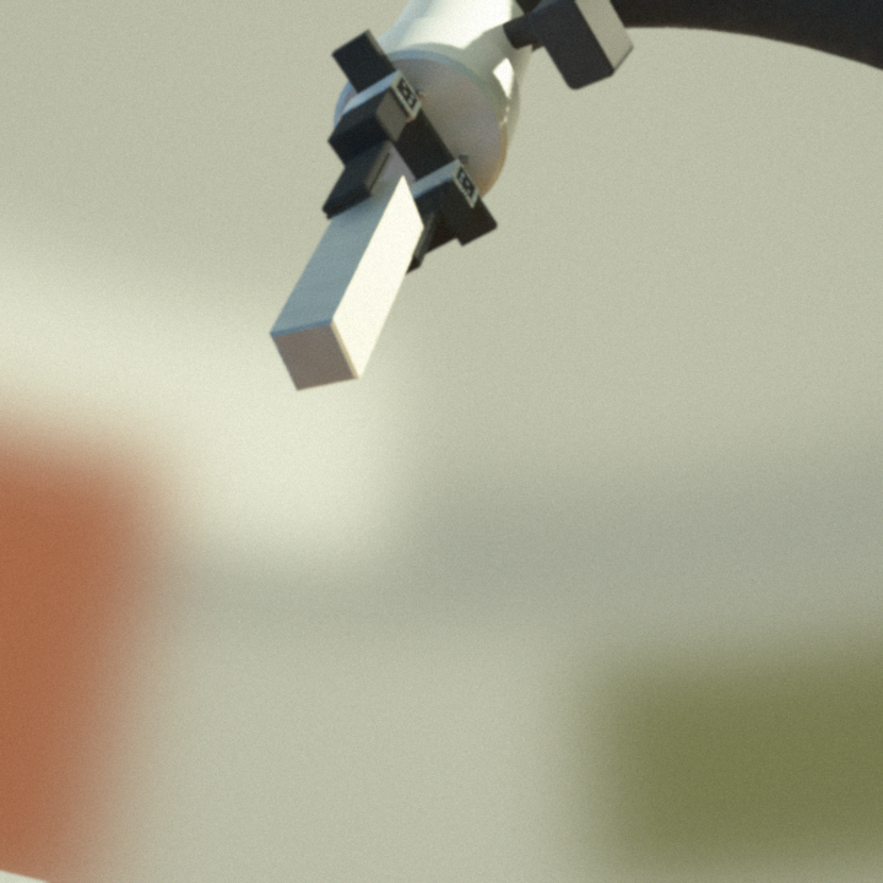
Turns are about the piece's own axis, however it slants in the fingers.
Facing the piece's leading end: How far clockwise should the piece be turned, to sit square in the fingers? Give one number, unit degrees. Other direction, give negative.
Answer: -14
